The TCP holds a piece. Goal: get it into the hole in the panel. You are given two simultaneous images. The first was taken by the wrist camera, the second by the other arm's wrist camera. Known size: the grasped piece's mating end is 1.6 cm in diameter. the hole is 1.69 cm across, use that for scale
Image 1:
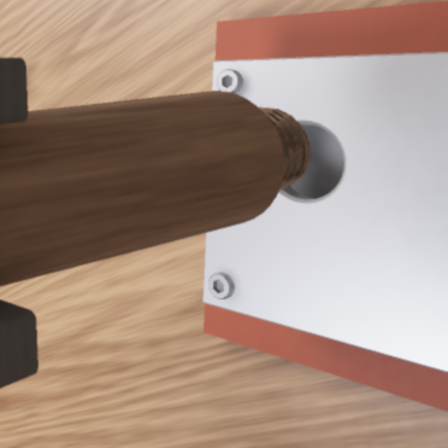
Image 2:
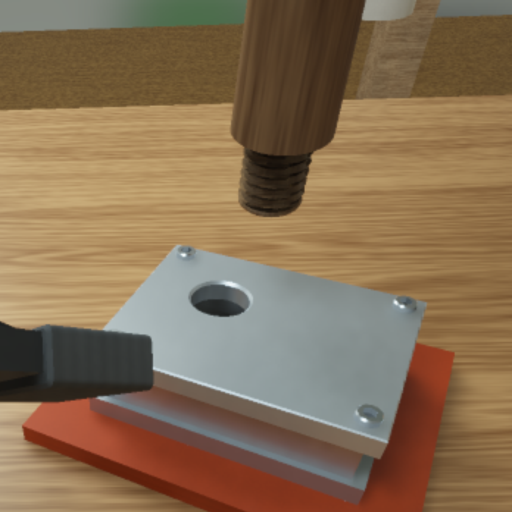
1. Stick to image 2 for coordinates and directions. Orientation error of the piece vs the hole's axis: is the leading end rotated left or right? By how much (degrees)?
0°

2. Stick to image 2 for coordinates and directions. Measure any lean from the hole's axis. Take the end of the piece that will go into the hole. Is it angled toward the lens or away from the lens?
Away from the lens

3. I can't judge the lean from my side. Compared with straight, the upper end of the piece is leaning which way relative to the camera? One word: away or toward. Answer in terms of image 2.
toward
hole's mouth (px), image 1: (303, 161)
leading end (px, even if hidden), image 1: (269, 148)
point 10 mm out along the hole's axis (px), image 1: (279, 160)
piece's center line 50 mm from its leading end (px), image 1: (92, 180)
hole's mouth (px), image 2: (220, 298)
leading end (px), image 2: (269, 200)
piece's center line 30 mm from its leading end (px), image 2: (293, 68)
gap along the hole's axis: 29.0 mm
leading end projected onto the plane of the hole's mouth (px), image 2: (250, 300)
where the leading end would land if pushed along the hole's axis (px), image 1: (341, 151)

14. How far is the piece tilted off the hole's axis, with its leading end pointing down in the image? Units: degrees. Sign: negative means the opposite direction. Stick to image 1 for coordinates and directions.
-7

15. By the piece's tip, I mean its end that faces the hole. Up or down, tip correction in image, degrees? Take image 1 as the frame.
Down 7°
